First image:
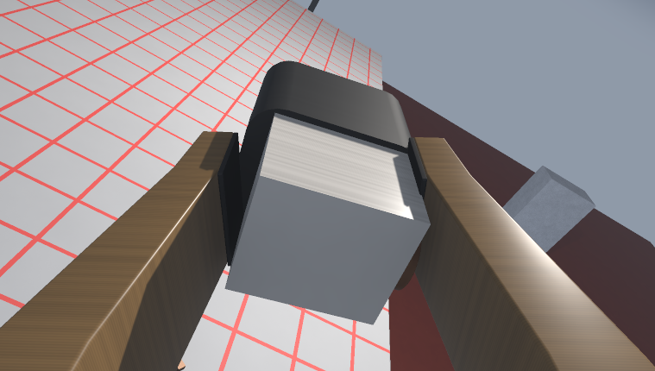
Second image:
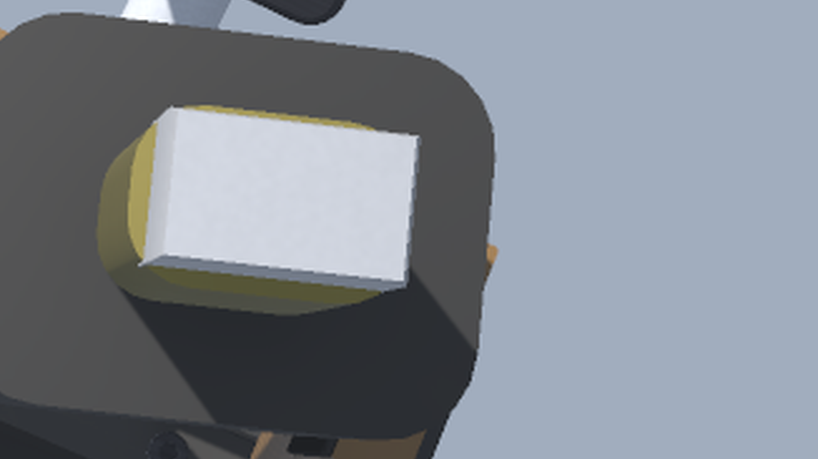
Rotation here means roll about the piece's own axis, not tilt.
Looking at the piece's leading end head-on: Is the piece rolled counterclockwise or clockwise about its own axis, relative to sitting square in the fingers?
counterclockwise
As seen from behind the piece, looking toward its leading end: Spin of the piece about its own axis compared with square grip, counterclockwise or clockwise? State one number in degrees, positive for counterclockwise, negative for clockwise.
-17
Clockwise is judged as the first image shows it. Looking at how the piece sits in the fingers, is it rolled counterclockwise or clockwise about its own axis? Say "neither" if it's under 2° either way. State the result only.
clockwise
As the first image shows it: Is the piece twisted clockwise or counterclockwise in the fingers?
clockwise
